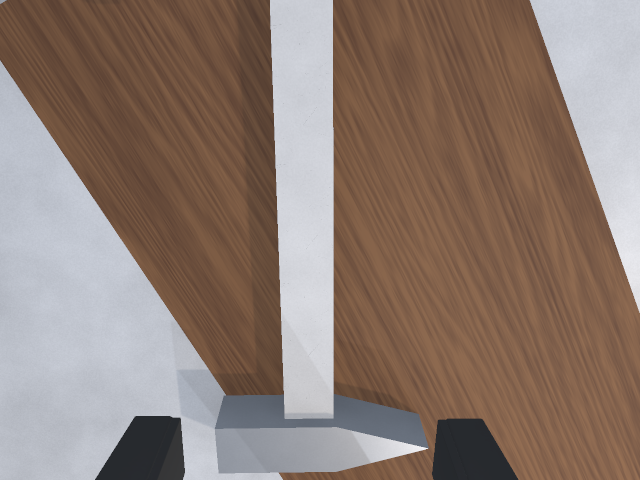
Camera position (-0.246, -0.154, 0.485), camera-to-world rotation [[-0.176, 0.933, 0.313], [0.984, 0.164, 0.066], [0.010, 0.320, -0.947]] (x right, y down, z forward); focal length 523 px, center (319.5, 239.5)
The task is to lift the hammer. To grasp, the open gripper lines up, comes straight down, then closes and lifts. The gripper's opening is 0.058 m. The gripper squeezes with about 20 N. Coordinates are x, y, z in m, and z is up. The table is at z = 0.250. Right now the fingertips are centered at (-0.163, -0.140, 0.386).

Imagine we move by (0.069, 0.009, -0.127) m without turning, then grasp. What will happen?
It's held firmly, and lifts cleanly.

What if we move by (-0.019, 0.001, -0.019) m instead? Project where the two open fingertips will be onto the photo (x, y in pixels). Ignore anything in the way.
(212, 333) and (440, 336)

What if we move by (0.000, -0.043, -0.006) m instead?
(5, 402) and (252, 404)

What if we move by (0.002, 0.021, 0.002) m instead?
(272, 469) and (522, 471)
